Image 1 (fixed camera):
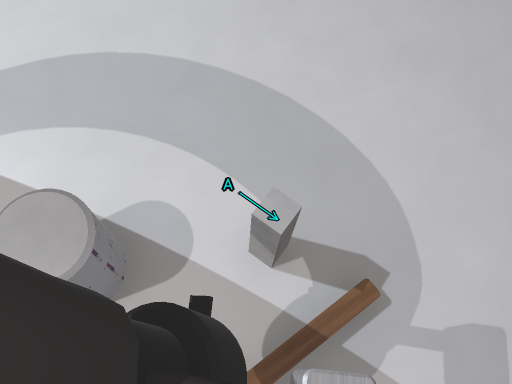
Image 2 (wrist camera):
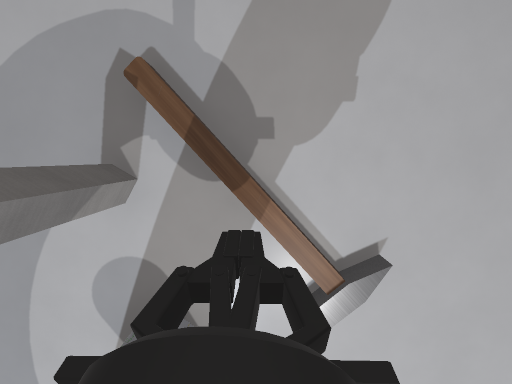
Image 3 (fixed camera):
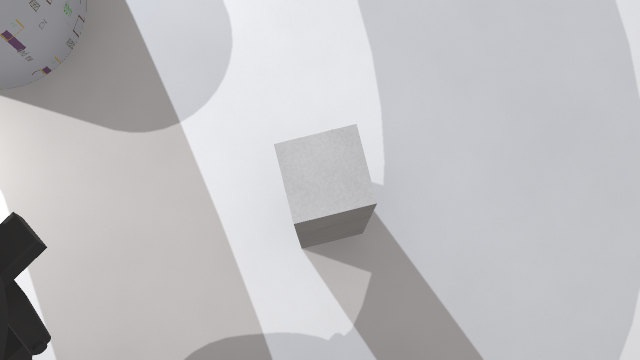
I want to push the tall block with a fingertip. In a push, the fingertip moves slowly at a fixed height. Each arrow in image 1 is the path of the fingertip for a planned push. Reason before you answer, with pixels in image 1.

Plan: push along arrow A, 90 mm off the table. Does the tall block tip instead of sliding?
Center of mass: (272, 231)
Path: (239, 192) to (277, 219)
The push is 90 mm up, and the edge of the base is 13 mm past the center of mass.
Tipping takes table friction over about 0.1, and most tables have more.
Answer: Yes
